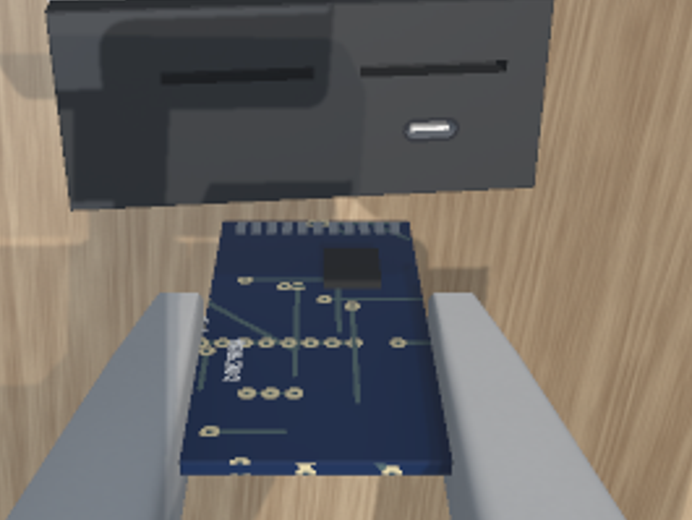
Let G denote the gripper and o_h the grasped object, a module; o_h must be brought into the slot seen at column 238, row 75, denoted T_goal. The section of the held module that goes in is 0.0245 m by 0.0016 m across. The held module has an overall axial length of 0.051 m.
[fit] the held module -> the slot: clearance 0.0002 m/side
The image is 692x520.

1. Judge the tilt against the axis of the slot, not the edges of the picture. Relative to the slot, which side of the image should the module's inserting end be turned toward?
Left
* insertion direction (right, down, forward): [-0.13, -0.48, 0.87]
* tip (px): [315, 225]
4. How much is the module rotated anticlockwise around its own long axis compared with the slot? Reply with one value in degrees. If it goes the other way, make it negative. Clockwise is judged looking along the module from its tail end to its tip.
0
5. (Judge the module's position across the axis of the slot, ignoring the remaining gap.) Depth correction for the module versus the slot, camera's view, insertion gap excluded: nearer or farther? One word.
nearer
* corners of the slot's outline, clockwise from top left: [160, 72], [314, 66], [314, 79], [161, 85]
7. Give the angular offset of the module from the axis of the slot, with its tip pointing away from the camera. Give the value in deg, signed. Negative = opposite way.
-1
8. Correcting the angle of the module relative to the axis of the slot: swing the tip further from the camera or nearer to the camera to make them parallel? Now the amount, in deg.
further, 1°
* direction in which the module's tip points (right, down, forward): [0.00, -0.52, 0.85]
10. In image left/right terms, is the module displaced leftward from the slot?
No
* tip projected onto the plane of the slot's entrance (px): [284, 129]
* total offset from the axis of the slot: 11.9 mm
